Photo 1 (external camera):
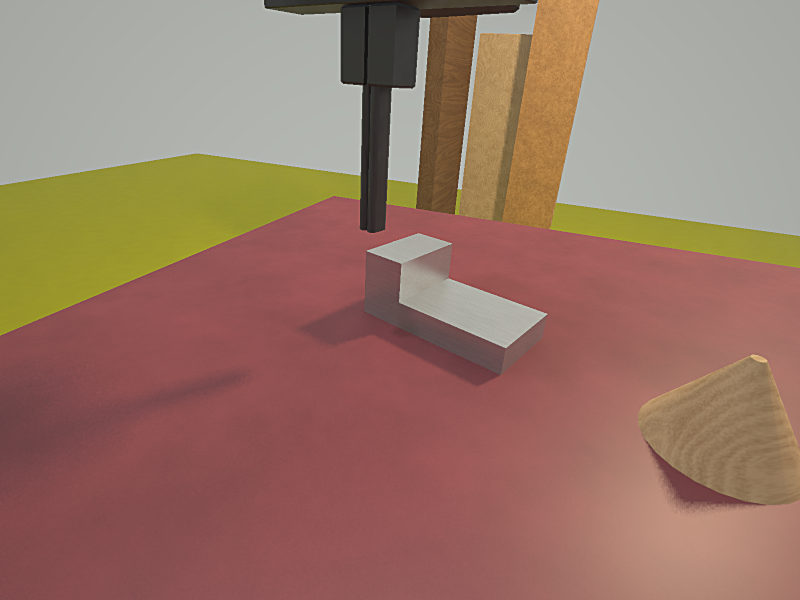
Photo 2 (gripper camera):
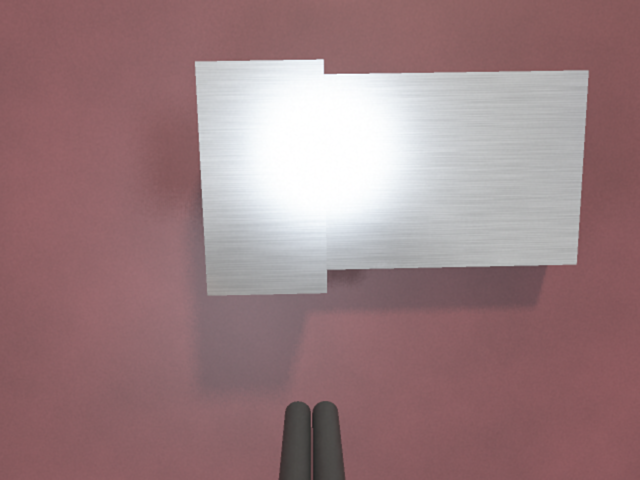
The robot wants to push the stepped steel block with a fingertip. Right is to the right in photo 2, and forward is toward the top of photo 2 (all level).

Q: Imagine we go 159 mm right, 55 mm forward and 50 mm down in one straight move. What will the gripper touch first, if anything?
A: The cone
